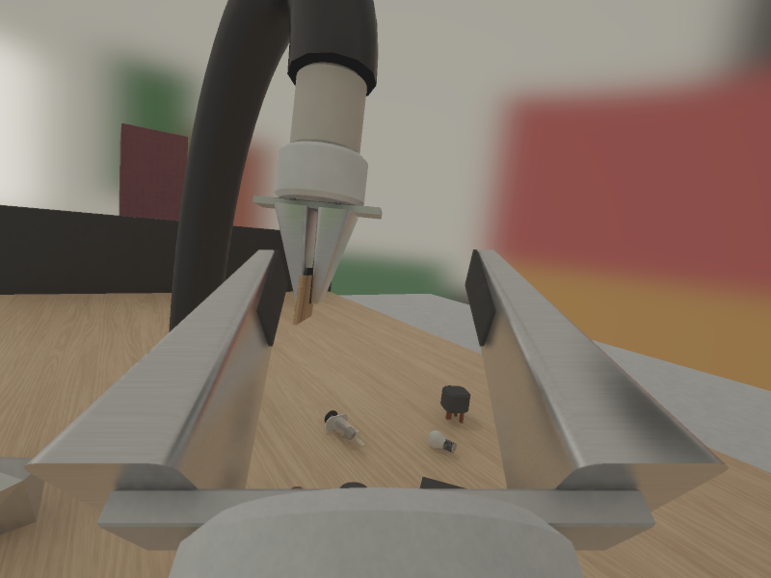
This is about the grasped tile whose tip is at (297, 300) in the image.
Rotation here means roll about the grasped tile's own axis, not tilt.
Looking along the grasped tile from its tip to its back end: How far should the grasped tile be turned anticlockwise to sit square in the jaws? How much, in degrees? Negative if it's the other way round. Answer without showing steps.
2
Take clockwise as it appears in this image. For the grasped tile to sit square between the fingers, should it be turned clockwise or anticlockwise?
Anticlockwise
